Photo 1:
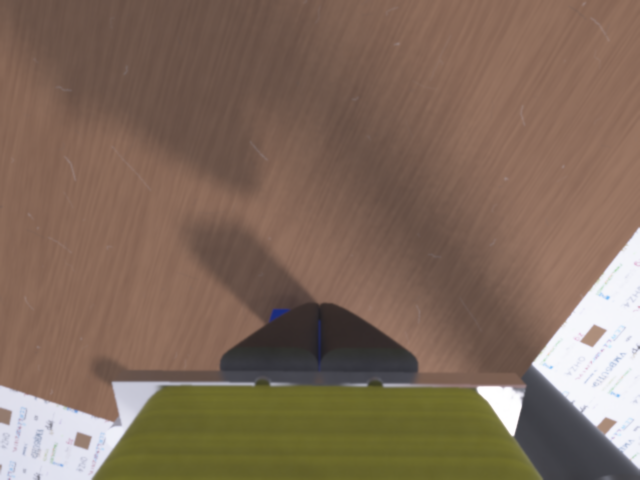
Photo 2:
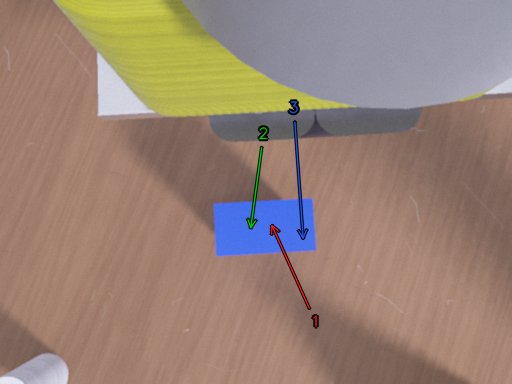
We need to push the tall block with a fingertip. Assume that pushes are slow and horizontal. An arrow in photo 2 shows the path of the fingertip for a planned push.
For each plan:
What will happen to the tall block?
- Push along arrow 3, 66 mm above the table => It starts to tip over.
